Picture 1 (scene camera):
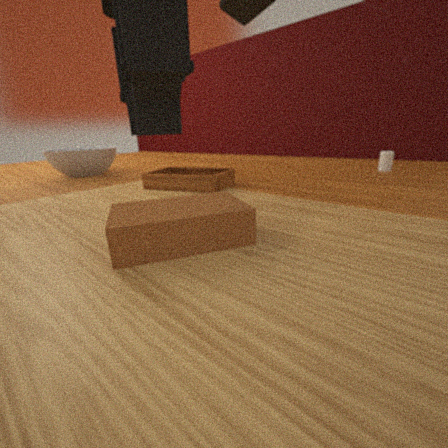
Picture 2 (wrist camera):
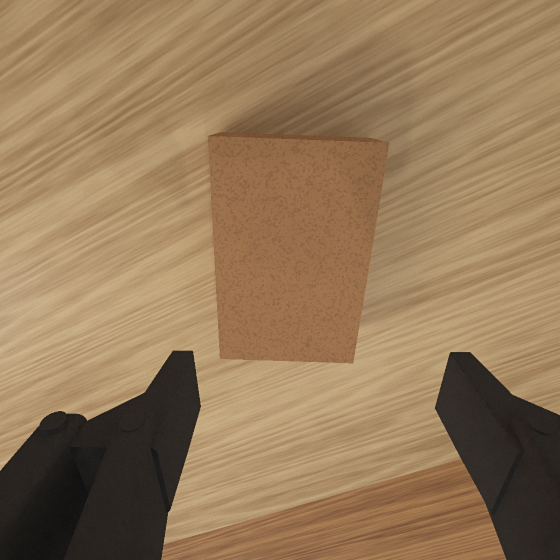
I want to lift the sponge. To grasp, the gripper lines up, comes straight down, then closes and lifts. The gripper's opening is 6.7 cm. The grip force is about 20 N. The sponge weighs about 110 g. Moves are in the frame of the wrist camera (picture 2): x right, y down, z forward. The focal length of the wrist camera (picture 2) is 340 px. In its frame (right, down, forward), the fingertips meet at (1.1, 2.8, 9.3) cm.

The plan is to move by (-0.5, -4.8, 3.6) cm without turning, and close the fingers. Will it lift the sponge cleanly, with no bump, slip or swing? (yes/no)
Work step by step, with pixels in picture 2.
Open fingertips: (207, 226) and (382, 226)
Their height above the table: 1.9 cm
Way in: clear.
The fingers overlap it by 0.6 cm from their tips.
Width at the pads: 5.9 cm
Once gripped, the pads press on it head-on.
Weight: about 110 g
Center of mass: (291, 254), 1.5 cm horizontally from the middle of where it's gripped
The pads can hold that.
Answer: yes

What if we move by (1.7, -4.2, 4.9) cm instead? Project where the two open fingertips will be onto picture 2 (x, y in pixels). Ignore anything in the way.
(265, 246) and (425, 247)

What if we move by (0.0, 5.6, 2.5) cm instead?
(214, 519) and (407, 521)

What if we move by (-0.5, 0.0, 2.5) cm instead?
(199, 359) and (392, 360)

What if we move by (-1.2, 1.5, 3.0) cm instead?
(185, 396) and (370, 397)

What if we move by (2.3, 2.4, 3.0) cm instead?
(280, 421) and (465, 422)

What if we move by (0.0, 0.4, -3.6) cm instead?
(144, 466) and (546, 469)

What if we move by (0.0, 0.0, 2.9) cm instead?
(217, 356) and (403, 357)
